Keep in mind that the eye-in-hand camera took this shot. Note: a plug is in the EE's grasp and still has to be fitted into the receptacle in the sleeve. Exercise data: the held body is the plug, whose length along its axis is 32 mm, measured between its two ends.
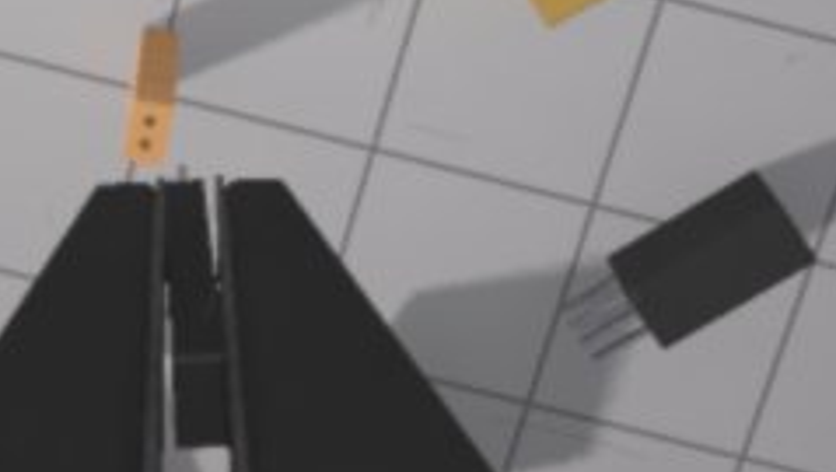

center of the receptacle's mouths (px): (148, 133)
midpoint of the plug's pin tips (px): (182, 182)
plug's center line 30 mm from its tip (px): (199, 386)
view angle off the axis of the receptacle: 32°
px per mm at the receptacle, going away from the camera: 9.0
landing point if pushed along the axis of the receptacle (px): (185, 108)
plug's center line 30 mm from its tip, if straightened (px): (168, 458)
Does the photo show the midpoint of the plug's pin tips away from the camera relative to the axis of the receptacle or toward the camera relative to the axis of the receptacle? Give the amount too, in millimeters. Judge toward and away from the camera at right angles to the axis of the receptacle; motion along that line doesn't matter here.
toward, 3.1 mm
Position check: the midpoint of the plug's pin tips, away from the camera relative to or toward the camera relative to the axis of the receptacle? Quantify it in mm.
toward, 3.1 mm
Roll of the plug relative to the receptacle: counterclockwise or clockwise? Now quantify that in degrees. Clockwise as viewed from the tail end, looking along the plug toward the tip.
counterclockwise, 12°
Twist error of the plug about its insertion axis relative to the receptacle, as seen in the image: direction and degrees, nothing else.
counterclockwise 12°
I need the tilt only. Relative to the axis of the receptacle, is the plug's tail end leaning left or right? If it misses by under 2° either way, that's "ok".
right
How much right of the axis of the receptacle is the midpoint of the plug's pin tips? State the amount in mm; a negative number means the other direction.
3.7
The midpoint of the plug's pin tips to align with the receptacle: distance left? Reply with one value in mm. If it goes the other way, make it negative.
3.7
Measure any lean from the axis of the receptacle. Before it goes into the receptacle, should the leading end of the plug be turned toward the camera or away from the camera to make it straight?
toward
